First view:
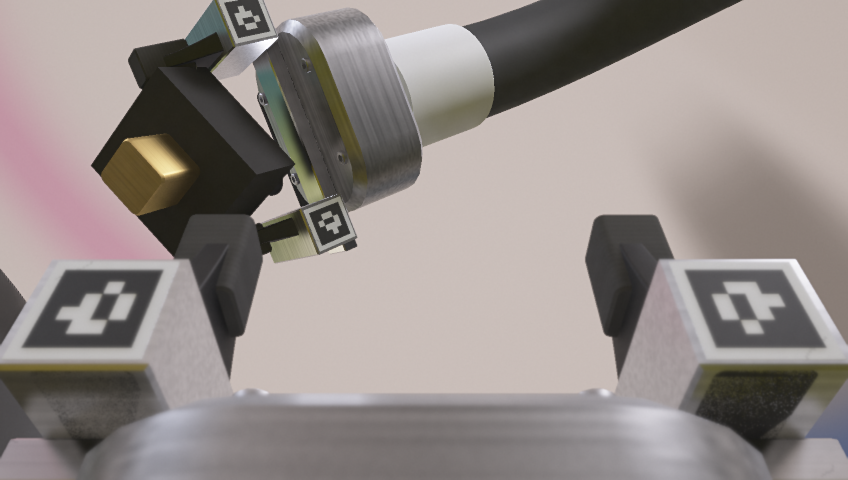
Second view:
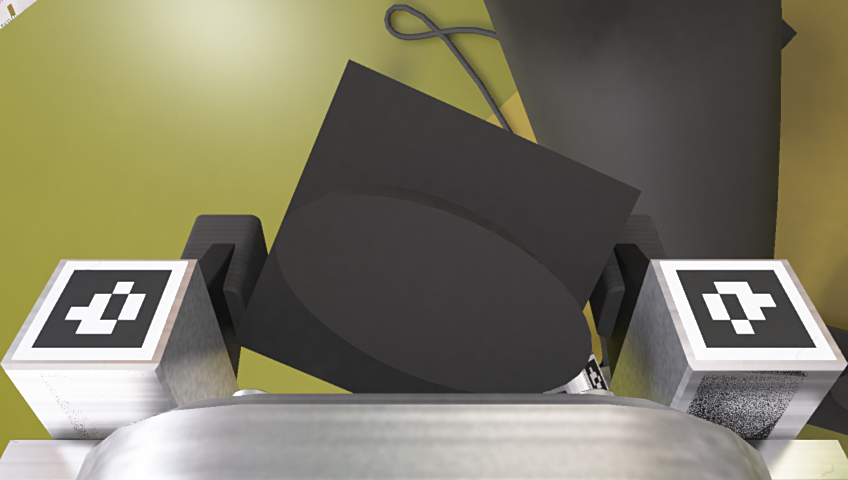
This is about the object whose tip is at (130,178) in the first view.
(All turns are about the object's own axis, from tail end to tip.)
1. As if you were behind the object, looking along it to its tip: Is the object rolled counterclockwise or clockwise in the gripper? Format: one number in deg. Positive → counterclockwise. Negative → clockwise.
-24
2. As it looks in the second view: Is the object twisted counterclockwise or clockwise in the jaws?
Clockwise
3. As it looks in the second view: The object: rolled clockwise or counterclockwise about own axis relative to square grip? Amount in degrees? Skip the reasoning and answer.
Clockwise, 24°
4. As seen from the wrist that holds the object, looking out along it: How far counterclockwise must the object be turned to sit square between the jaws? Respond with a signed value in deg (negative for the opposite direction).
24
